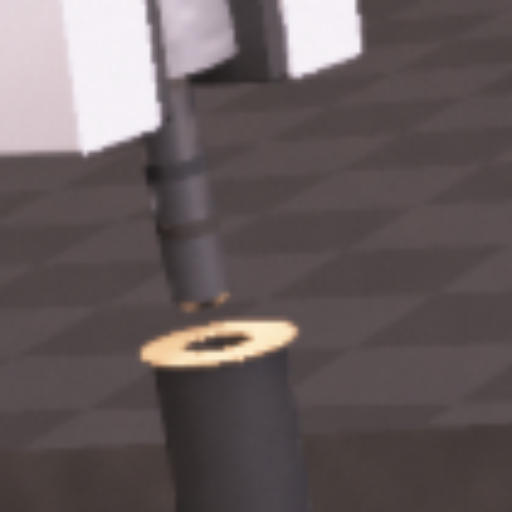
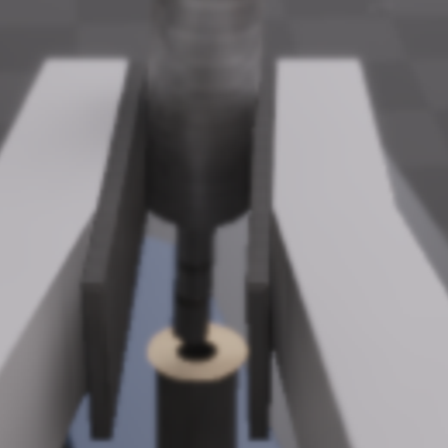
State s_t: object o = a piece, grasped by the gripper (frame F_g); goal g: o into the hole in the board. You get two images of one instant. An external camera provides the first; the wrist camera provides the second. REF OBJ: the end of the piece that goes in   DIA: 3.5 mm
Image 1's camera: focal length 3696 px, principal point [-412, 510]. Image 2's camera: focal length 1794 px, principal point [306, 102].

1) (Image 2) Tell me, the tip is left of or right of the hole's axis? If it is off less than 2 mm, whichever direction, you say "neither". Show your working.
Tip at [190, 336], hole at [197, 351]
Gap along the axis ≈ 2.2 mm
Pushed straight in, it lands at [190, 357]
Its miss has a component of 6.8 px left
Scale that way ≈ 11.23 px/mm
Offset = 6.8 / 11.23 = 0.6 mm
So: neither

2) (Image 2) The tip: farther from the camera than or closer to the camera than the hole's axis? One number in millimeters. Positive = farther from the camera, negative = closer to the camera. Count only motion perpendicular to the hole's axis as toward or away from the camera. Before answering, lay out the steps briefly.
Image 2: tip at [190, 336], hole at [197, 351]
Image 1: tip at [203, 303], hole at [217, 343]
Let g be the gap along the axis, d the offset away from image 2's camera, and s the offset to the right in image 2
s ≈ -0.6 mm
In image 2 it looks 1.3 mm out along the axis: 0.82 g + 0.57 d = 1.3
In image 1 it looks -0.5 mm across the axis (right is positive): 0.83 d - 0.56 s = -0.5
Solving: g = 2.3 mm, d = -1.0 mm
So: -1.0

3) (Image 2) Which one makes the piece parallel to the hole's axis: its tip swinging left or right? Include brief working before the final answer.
Tip at [190, 336]
30 mm back along its center line: [206, 30]
If it were straight, that would be at [191, 27]
The difference has a component of 14.7 px right
At about 12.4 px/mm, that's 14.7 / 12.4 = 1.2 mm
Its rear end leans asin(1.2 / 30) = 2° that way, so its tip points left
So: Right
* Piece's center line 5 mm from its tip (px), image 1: [186, 219]
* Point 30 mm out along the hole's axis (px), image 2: [199, 46]
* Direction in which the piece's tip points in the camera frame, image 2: [-0.07, 0.88, 0.46]
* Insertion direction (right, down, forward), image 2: [-0.03, 0.89, 0.45]
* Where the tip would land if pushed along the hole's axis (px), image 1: [208, 340]

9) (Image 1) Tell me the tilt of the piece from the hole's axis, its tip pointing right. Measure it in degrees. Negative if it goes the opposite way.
2

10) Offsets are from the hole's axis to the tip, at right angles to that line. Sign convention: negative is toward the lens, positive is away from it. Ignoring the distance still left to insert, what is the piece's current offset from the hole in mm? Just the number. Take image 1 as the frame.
1.0

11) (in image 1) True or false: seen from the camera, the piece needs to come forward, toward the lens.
True
